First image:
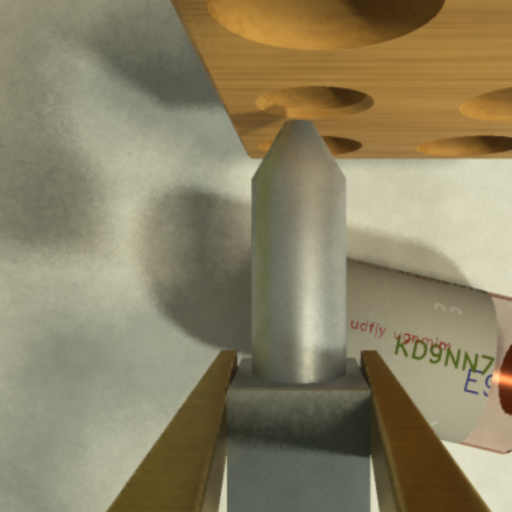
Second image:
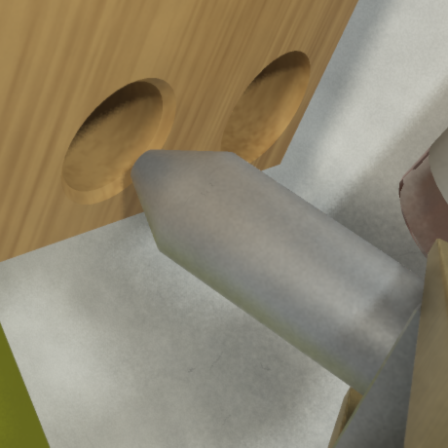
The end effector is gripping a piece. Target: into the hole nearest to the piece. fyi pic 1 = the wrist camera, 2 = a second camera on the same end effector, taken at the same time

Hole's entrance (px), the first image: (314, 104)
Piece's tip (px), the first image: (298, 122)
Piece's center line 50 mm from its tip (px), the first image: (298, 308)
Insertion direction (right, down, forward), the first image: [0.00, -1.00, 0.02]
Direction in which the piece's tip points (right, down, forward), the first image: [0.00, -1.00, -0.02]
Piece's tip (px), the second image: (143, 164)
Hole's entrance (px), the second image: (122, 142)
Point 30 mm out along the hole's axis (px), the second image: (233, 221)
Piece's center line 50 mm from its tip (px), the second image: (333, 295)
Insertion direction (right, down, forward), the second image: [-0.82, -0.54, 0.21]
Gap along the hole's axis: 3.9 mm
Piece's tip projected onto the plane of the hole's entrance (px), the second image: (130, 155)
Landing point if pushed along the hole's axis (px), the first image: (298, 108)
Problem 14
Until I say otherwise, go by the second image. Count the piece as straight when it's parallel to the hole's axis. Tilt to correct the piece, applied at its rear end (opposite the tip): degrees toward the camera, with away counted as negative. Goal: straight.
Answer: 2°
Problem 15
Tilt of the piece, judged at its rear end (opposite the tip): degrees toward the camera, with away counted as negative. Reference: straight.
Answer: -2°
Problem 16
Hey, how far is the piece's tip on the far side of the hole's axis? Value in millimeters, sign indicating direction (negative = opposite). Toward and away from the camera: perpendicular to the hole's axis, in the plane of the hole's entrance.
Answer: 5.9
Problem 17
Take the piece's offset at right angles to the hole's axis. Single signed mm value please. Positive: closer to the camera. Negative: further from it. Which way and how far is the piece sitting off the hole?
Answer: -5.9
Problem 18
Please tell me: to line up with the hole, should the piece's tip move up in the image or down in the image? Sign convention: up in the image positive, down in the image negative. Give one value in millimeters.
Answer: 1.2
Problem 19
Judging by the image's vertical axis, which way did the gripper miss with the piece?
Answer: Down
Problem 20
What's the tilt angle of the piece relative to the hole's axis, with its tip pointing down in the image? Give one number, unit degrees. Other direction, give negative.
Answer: 1
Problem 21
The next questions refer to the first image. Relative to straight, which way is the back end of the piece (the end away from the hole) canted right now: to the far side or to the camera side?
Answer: Far side
